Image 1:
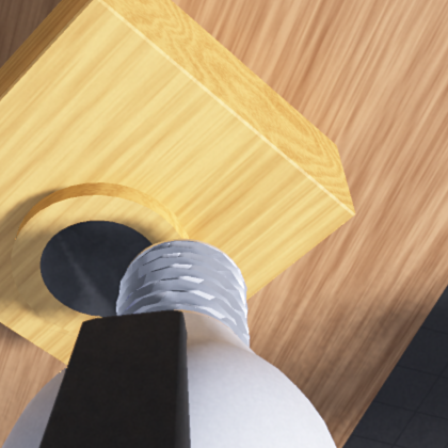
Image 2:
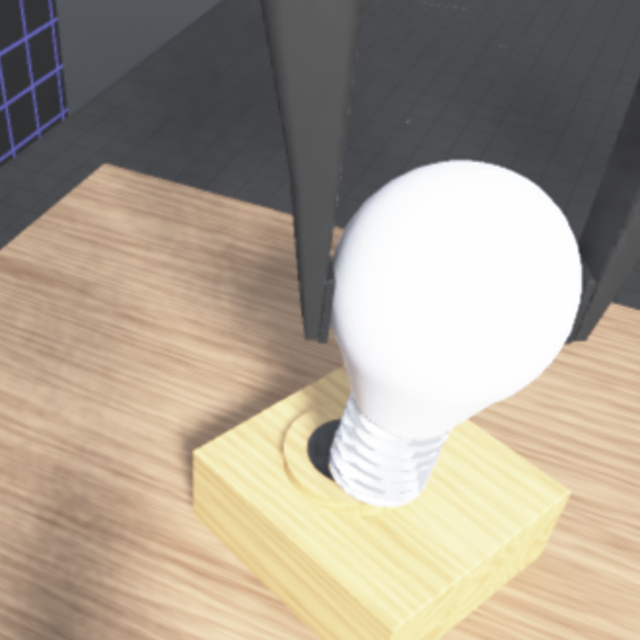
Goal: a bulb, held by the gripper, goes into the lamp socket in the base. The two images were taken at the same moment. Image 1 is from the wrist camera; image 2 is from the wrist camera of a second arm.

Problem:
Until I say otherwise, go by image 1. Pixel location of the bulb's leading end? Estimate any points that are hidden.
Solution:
x=183, y=289
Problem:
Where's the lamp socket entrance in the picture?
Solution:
x=101, y=270
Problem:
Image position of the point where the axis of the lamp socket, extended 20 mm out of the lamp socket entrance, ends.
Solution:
x=90, y=334
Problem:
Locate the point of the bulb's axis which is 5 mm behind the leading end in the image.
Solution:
x=182, y=304
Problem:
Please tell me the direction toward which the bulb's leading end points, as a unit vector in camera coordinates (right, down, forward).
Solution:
[0.03, -0.40, 0.92]
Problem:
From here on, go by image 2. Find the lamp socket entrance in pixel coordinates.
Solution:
x=353, y=451
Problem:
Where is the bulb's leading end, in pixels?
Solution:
x=375, y=471
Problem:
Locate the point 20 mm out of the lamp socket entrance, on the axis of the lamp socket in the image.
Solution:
x=363, y=398
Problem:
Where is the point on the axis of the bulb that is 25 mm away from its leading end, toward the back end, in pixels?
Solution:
x=404, y=400
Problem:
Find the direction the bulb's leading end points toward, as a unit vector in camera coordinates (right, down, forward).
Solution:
[-0.13, 0.67, 0.74]
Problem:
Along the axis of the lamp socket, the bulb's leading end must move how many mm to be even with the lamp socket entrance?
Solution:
11.7 mm
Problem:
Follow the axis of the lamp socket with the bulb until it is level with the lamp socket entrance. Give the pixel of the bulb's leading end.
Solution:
x=368, y=501
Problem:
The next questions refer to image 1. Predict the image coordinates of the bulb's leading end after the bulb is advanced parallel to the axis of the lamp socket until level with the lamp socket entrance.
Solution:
x=184, y=254
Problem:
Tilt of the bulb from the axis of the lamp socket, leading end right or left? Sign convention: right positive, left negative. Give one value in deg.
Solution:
2
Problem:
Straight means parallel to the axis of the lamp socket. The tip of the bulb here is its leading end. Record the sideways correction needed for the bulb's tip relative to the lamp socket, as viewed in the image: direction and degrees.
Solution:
Left, 2°
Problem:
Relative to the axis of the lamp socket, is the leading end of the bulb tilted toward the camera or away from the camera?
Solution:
away
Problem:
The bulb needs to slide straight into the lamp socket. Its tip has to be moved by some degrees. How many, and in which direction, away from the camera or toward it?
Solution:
7 degrees, toward the camera.
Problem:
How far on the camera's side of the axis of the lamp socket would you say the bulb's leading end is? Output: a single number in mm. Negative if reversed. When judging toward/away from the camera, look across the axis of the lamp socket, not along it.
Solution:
6.5
